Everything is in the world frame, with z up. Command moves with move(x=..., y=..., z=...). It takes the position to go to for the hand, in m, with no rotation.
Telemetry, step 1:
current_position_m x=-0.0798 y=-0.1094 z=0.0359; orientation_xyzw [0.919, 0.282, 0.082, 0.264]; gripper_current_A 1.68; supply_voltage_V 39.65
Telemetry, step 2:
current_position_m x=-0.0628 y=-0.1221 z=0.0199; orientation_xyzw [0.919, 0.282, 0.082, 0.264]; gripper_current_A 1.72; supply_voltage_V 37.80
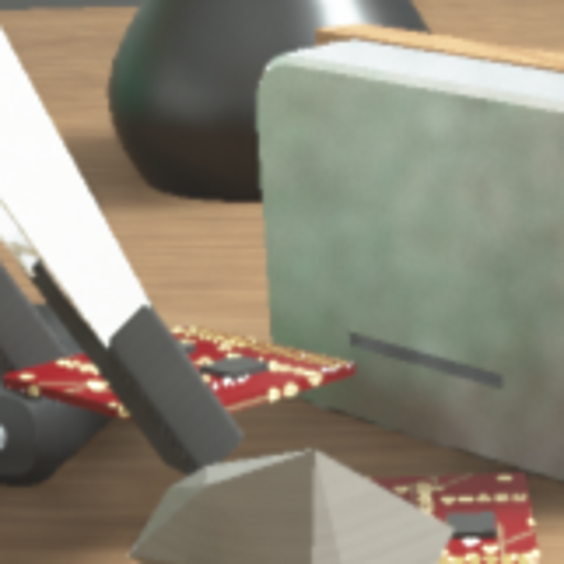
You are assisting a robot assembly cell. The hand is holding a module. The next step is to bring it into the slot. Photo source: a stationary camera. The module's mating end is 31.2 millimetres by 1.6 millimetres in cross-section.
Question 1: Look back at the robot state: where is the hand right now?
x=-0.0628 y=-0.1221 z=0.0199

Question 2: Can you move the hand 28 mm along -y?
move(x=-0.0628, y=-0.1501, z=0.0199)
